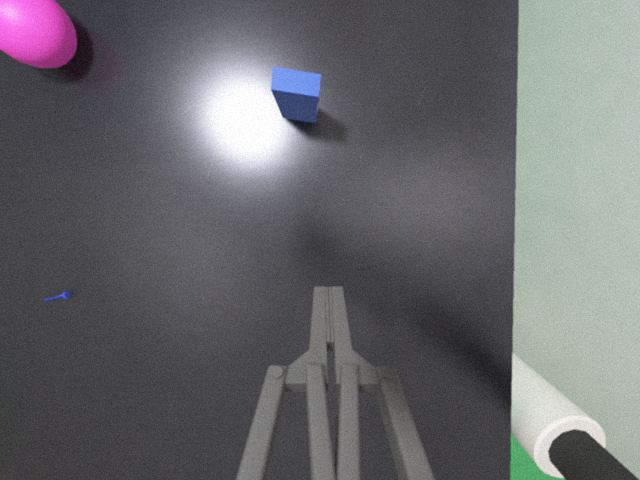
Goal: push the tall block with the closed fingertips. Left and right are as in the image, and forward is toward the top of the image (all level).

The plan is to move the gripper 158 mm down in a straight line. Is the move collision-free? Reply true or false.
true
